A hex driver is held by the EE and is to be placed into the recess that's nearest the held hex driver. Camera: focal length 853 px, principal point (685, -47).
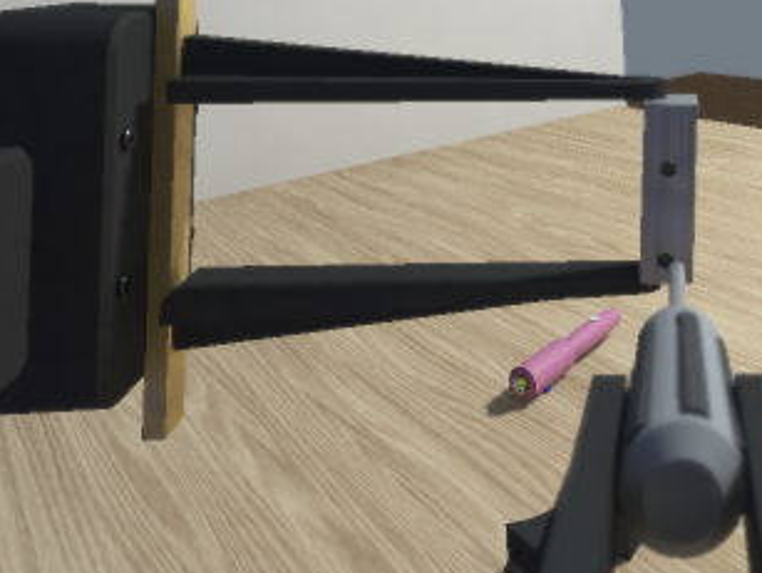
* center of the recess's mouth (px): (665, 260)
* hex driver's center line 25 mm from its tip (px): (677, 292)
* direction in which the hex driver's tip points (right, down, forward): [-0.02, 0.15, 0.99]
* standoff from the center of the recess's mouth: 7.0 mm
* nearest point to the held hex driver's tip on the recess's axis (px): (664, 270)
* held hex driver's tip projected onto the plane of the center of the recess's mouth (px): (676, 258)

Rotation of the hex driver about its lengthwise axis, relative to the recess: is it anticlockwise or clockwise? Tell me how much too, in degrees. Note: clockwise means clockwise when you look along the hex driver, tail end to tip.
Hard to tell from this view: somewhere between 49.0 deg clockwise and 9.0 deg clockwise. A closer look or another angle would help.

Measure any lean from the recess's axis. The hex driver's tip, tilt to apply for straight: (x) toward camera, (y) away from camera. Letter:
x

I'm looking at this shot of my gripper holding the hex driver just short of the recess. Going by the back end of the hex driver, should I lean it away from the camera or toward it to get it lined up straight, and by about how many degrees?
Away from the camera, 8.2°

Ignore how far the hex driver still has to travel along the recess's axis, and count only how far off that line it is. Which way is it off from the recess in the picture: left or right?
Right

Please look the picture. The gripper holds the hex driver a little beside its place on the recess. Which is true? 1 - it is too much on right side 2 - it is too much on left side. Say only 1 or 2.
1
